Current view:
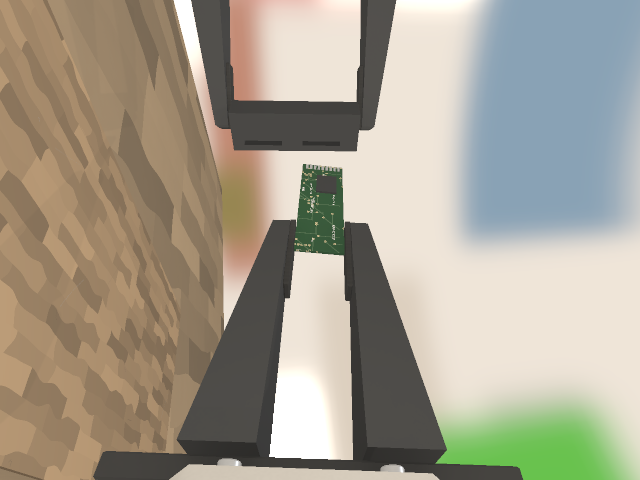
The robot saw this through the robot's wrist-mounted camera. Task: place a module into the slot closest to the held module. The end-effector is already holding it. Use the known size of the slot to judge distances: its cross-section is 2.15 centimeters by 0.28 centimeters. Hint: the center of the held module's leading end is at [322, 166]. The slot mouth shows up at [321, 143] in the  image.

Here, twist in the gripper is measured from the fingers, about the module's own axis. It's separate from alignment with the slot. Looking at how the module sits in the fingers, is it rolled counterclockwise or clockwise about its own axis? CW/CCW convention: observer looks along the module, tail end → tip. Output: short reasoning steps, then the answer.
Across its tip, its midline runs from [302, 164] to [342, 168]
Square in the fingers, that would run from [302, 166] to [342, 167]
So it's rolled about 4° clockwise
Answer: clockwise
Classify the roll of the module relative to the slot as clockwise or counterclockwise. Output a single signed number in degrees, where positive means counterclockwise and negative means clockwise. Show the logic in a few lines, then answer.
Across its tip, its midline runs from [302, 164] to [342, 168]
Matched to the slot, that would run from [302, 166] to [342, 167]
So it's rolled about 4° clockwise
Answer: -4
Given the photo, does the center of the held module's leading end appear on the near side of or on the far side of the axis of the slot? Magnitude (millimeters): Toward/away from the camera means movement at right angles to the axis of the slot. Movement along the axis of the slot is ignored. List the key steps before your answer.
Tip at [322, 166], slot at [321, 143]
Gap along the axis ≈ 27.5 mm
Pushed straight in, it lands at [320, 139]
Its miss has a component of 3.9 px to the near side
Scale that way ≈ 1.57 px/mm
Offset = 3.9 / 1.57 = 2.5 mm
Answer: near side, 2.5 mm
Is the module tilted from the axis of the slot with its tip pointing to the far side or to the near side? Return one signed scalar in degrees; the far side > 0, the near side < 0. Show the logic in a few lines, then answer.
If it were straight, the module would be seen about 34° from end-on
It's seen about 34° from end-on
Its tail end leans 34 - 34 = 0°
Answer: 0
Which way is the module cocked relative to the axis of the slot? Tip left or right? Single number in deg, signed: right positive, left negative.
3
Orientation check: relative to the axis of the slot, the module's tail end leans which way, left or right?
left
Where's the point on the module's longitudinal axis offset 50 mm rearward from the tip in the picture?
[319, 233]
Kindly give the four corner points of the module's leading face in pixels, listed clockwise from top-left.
[302, 163], [342, 167], [341, 170], [302, 166]
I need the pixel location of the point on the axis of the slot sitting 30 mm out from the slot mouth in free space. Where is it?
[323, 173]
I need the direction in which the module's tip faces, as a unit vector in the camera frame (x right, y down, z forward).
[0.03, -0.70, 0.71]
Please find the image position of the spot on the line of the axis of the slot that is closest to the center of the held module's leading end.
[322, 171]
